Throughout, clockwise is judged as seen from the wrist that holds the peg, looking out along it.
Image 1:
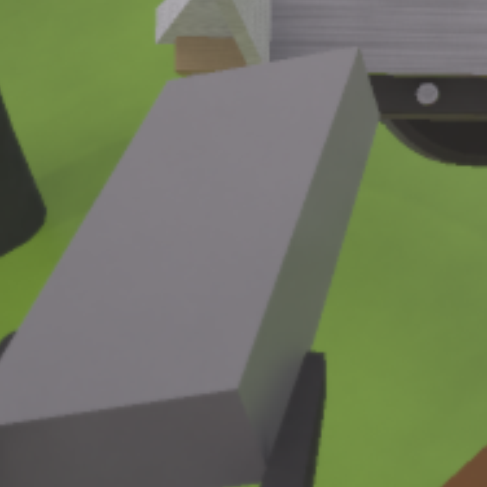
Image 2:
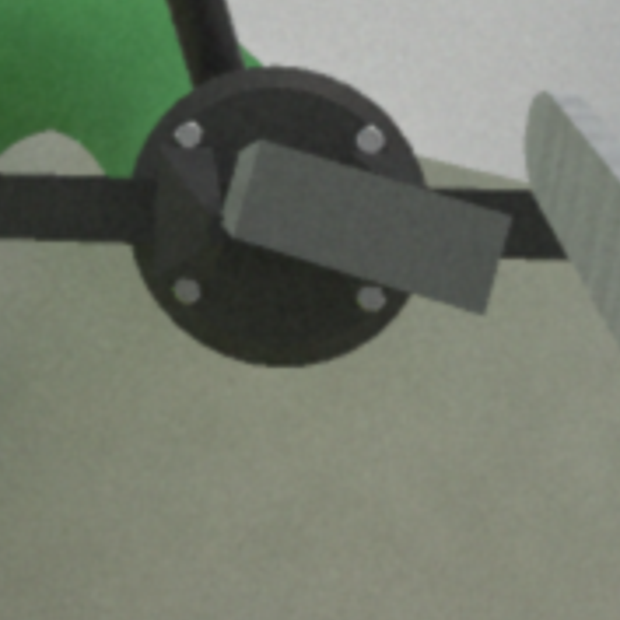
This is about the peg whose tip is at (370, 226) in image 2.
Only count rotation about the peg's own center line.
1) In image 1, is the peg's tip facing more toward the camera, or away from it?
away
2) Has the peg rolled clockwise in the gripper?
no
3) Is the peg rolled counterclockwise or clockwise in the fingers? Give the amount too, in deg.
counterclockwise, 16°
